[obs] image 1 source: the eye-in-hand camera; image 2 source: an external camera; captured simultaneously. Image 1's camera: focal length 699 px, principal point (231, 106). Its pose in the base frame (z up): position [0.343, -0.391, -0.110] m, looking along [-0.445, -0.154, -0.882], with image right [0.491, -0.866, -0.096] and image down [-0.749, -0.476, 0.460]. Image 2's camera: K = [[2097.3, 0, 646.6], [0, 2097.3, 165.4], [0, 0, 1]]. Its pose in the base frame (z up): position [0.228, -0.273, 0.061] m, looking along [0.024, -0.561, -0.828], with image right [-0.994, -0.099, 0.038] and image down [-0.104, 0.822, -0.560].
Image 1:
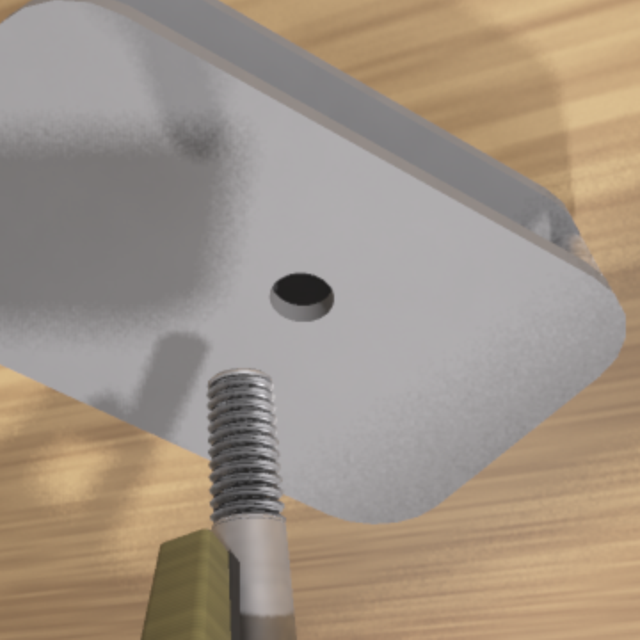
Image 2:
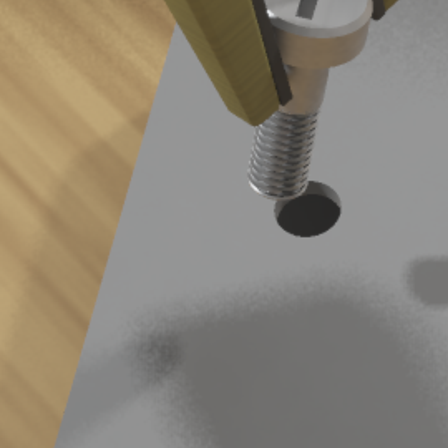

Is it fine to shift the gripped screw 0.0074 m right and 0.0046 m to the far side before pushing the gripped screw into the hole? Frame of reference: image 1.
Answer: No. Tilt the gripped screw's rear end 8° left and 17° to the near side, pivoting on its tip. Then make that move, and guide it straight in.
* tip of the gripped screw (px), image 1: (239, 382)
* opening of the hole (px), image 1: (301, 298)
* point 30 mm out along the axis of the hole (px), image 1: (299, 493)
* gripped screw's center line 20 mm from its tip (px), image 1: (251, 581)
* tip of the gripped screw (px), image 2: (277, 181)
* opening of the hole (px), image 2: (307, 208)
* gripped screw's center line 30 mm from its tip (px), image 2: (309, 2)
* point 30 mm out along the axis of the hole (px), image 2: (285, 82)
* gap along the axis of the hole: 0.0200 m
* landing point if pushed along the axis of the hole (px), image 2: (292, 261)
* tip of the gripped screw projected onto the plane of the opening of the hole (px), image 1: (251, 269)
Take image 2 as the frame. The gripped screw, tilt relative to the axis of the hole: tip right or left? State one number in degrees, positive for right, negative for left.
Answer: -15
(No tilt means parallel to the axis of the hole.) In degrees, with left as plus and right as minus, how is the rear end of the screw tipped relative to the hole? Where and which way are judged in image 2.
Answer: -15°
